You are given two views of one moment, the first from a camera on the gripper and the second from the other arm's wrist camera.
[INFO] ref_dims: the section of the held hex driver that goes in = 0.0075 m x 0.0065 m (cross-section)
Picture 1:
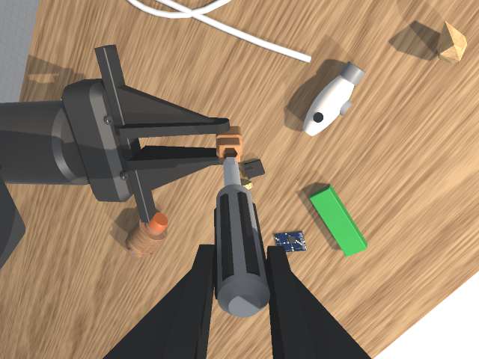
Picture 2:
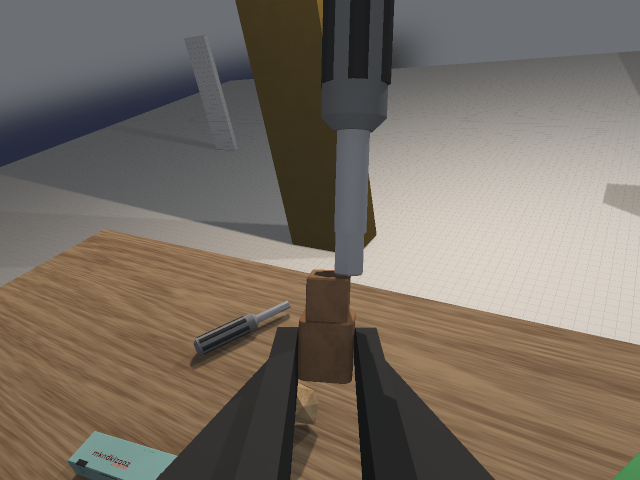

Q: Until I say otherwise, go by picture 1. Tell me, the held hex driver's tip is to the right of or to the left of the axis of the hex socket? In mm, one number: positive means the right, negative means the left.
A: 0.1
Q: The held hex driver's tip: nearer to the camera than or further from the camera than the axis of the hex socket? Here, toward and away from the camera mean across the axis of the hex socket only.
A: Further
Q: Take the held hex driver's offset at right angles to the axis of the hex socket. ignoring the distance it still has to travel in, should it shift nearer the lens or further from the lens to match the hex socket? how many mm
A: nearer the lens, 4.6 mm
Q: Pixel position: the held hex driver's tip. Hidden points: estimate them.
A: (230, 162)
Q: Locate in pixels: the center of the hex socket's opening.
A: (229, 154)
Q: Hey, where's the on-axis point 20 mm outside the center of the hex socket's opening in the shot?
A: (230, 172)
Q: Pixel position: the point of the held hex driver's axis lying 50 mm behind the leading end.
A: (236, 218)
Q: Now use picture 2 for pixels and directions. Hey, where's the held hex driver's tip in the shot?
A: (348, 273)
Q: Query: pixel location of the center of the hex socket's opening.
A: (329, 273)
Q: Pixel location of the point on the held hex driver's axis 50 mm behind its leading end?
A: (355, 54)
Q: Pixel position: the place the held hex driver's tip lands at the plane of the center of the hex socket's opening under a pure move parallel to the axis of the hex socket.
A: (348, 274)
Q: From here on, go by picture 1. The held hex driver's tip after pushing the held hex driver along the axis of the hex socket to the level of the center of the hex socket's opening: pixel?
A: (230, 162)
